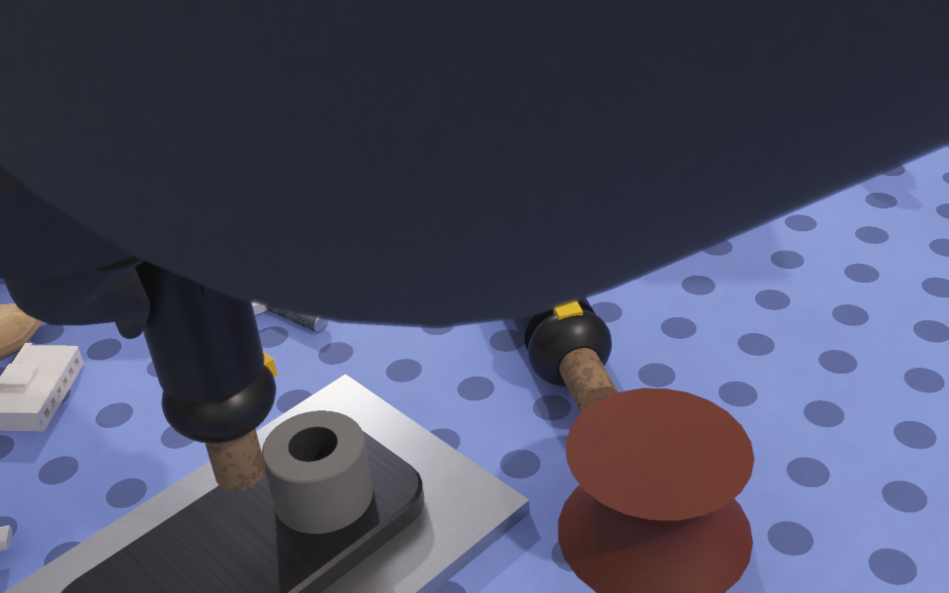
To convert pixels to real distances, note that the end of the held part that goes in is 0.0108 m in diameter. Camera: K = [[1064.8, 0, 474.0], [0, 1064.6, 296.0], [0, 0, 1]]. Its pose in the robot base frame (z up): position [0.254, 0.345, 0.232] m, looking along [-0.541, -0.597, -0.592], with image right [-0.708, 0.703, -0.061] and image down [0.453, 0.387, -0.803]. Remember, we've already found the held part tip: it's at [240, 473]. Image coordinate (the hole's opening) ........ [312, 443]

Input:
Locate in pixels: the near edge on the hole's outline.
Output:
[317, 460]
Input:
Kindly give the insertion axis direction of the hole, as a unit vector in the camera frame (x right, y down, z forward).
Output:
[0.06, 0.80, 0.59]
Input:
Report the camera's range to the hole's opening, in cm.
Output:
24.1 cm
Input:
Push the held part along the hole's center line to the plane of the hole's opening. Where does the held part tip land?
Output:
[240, 474]
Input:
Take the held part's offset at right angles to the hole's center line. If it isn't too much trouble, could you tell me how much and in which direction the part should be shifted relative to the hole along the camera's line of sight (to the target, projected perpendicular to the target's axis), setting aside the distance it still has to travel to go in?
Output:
3.5 mm away from the camera
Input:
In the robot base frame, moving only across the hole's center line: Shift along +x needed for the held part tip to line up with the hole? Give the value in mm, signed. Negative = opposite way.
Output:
-16.3
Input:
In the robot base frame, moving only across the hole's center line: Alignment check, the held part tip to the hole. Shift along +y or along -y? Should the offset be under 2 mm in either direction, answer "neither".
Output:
+y
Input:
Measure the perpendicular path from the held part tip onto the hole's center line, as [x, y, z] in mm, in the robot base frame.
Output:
[-16.3, 4.4, 0.0]
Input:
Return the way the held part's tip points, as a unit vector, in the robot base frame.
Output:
[0.00, 0.00, -1.00]
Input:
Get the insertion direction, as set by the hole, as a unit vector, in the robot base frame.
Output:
[0.00, 0.00, -1.00]
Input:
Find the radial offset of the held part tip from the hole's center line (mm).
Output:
16.9
